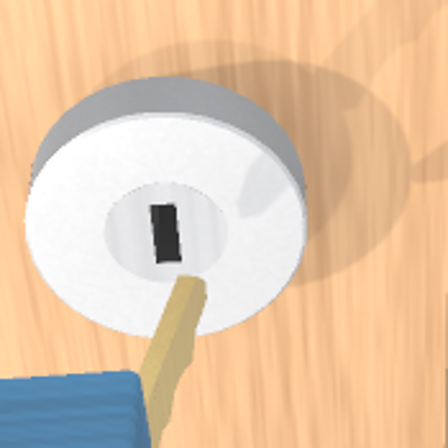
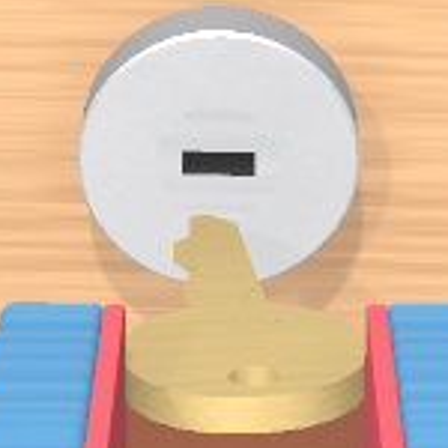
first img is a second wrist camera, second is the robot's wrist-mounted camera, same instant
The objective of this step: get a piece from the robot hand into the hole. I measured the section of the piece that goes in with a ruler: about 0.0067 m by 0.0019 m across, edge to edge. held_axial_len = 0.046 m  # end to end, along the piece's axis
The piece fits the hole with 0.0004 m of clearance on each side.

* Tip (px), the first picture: [197, 289]
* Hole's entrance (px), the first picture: [165, 233]
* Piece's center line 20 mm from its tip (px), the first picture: [151, 405]
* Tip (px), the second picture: [199, 224]
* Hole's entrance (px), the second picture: [218, 163]
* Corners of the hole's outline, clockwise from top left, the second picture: [182, 150], [255, 152], [255, 176], [182, 174]
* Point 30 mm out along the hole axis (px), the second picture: [213, 321]
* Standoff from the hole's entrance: 7.2 mm
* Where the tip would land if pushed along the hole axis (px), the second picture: [201, 190]
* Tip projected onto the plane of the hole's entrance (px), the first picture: [197, 245]

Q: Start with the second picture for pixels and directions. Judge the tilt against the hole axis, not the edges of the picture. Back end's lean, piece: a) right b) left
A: a

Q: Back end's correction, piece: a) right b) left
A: b

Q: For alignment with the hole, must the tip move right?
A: Yes

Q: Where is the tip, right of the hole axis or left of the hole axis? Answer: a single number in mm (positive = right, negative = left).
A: -1.7

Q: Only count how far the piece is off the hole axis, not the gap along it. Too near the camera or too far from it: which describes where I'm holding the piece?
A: Too far from it.

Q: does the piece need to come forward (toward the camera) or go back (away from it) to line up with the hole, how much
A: forward, 3.1 mm

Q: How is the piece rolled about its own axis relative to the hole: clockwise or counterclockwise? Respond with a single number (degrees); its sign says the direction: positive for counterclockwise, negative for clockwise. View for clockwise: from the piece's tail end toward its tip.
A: +1

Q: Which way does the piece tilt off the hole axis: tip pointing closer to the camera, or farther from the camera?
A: Farther

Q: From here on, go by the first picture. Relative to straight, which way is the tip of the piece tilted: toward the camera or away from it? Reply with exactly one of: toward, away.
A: away
